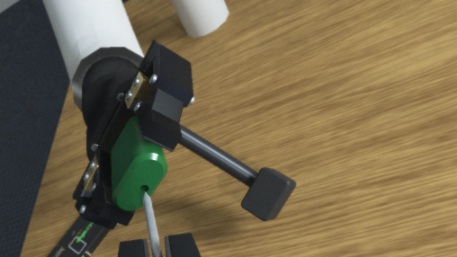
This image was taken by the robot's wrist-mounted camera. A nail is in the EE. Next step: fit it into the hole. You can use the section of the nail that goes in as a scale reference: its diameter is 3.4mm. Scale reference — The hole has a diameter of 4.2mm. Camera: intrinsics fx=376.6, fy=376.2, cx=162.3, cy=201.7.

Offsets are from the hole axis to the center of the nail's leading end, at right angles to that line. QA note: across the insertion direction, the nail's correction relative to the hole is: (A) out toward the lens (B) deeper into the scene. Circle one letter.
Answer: B
